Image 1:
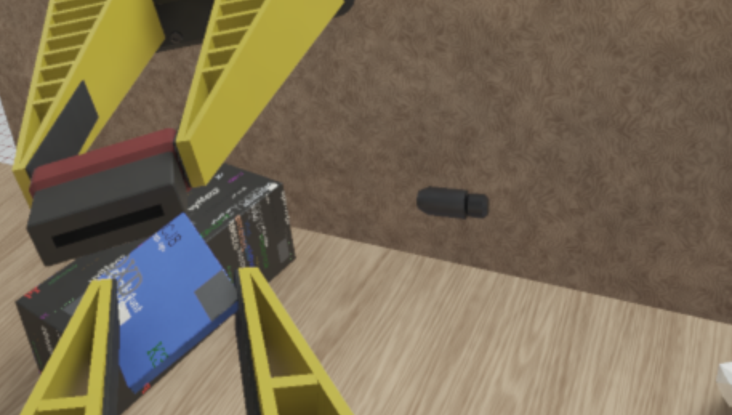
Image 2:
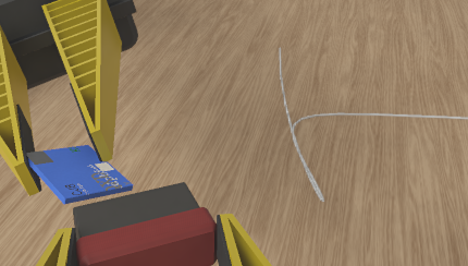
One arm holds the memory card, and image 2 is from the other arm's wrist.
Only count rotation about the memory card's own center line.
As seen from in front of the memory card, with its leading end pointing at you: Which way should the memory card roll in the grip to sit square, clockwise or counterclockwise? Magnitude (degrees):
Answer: 29.8° counterclockwise
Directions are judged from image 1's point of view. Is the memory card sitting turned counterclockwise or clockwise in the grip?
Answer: Counterclockwise
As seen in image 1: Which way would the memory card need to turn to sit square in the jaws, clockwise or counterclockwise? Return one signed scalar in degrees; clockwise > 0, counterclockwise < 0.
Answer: 29.8
